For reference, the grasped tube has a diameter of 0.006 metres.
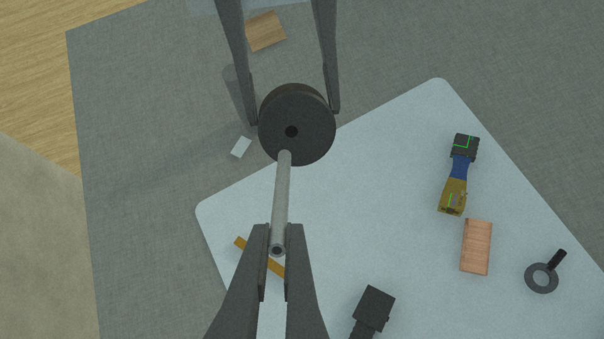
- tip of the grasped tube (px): [284, 155]
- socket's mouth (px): [291, 131]
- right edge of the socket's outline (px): [297, 130]
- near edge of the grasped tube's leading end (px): [283, 149]
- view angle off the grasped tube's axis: 26°
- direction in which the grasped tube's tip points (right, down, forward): [0.01, -0.46, 0.89]
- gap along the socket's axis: 29.9 mm
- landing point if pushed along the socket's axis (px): [282, 137]
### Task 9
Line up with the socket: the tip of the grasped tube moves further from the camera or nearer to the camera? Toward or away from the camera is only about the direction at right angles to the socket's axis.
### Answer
nearer
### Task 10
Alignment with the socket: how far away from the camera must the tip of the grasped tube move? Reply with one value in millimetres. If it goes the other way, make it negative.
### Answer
-2.2
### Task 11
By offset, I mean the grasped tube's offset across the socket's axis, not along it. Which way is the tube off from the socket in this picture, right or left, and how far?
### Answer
Left, 5.1 mm
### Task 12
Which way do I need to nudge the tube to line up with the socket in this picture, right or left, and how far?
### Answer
Right, 5.1 mm
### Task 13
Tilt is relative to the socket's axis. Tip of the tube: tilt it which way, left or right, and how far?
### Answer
5° to the left
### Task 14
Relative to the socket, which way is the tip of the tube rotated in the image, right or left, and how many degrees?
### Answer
Right, 5 degrees
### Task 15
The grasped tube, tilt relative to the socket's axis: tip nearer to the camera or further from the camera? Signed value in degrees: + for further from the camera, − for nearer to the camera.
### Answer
-6
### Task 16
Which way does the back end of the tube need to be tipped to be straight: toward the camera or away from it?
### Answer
The back end needs to be tipped toward the camera.
